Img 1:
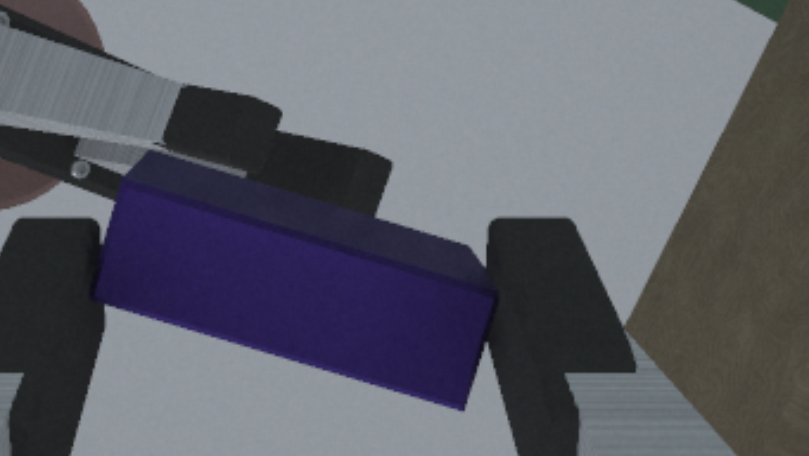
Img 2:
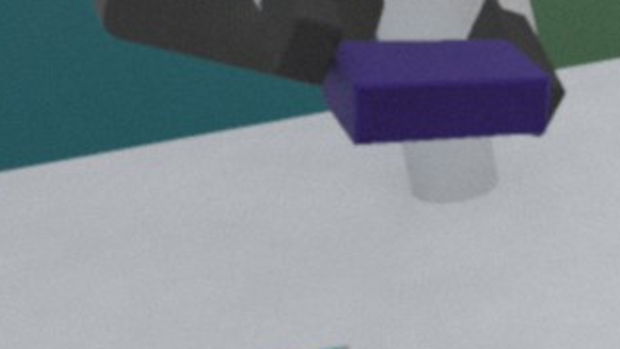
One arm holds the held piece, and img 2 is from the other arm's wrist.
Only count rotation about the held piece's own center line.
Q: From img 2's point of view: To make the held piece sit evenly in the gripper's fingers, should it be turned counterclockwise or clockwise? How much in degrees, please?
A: 17° clockwise

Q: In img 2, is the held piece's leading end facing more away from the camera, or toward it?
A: toward

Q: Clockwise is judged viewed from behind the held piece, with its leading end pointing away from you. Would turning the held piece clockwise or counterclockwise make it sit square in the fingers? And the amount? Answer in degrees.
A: 17° counterclockwise
